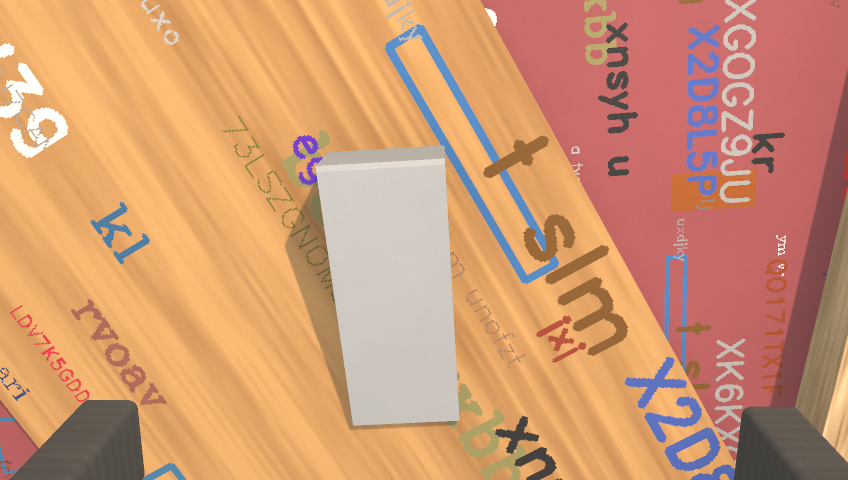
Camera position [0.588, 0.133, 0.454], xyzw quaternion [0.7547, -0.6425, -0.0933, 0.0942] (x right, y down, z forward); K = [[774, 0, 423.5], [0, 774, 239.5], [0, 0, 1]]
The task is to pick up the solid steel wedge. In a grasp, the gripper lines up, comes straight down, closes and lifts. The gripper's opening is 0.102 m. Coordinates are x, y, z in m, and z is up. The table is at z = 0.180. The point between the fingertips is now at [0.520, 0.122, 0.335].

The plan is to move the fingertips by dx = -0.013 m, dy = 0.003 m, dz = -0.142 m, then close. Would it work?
Yes.

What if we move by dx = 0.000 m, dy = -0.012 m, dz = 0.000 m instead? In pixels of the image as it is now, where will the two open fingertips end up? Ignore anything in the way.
[209, 449] and [804, 456]

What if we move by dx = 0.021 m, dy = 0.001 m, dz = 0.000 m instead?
[144, 327] and [764, 332]
